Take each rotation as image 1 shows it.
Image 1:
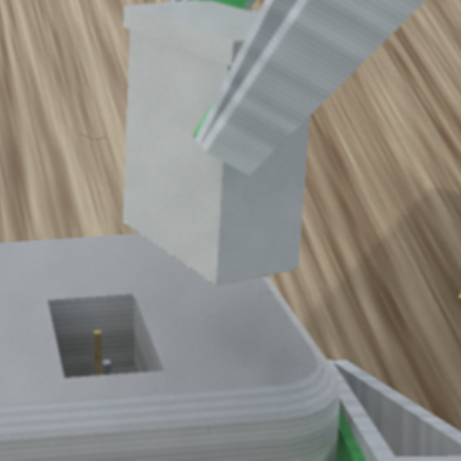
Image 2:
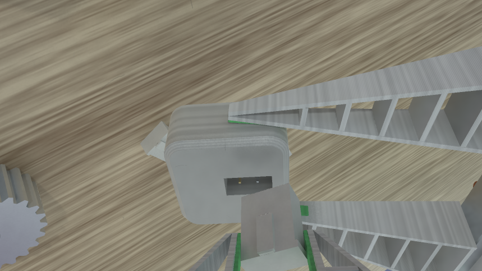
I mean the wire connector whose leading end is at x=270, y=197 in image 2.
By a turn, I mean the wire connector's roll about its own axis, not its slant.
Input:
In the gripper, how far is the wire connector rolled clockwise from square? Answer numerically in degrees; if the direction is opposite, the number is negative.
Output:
-20.9
